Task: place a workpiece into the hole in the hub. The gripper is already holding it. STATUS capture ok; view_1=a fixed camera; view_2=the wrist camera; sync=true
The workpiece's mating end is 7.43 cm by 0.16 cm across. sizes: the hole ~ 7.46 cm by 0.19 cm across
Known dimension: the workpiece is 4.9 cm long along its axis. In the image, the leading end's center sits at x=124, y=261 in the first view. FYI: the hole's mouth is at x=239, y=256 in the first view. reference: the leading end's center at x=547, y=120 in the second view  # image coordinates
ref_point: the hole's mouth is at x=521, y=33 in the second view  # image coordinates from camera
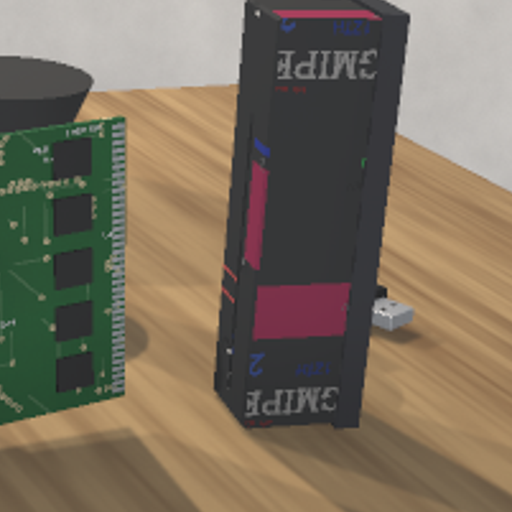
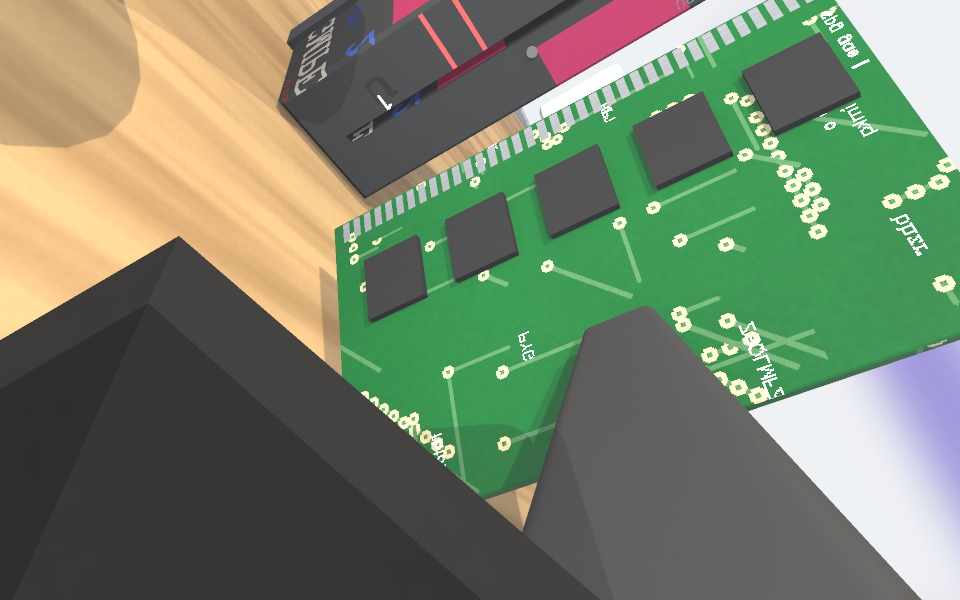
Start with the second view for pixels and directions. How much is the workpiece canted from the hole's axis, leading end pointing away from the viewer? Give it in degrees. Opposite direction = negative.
-15

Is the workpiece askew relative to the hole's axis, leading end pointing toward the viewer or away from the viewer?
Toward

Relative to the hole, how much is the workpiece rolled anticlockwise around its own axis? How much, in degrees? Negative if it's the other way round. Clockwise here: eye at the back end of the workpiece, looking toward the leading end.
0

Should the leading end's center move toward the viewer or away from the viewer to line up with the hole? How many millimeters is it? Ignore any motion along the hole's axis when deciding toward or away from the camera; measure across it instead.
Toward, 0.1 mm
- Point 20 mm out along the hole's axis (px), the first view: x=165, y=259
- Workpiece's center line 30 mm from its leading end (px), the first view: x=17, y=282
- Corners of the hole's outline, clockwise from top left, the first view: x=250, y=117, x=253, y=119, x=229, y=386, x=227, y=383
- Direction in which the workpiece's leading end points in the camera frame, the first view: [0.85, -0.24, 0.46]
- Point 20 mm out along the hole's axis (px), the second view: x=536, y=85
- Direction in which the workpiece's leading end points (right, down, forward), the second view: [-0.15, -0.82, 0.55]
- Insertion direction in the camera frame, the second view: [-0.07, -0.67, 0.74]
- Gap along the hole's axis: 31.0 mm
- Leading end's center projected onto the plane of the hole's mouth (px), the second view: x=521, y=33
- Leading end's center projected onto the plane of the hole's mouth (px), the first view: x=240, y=256
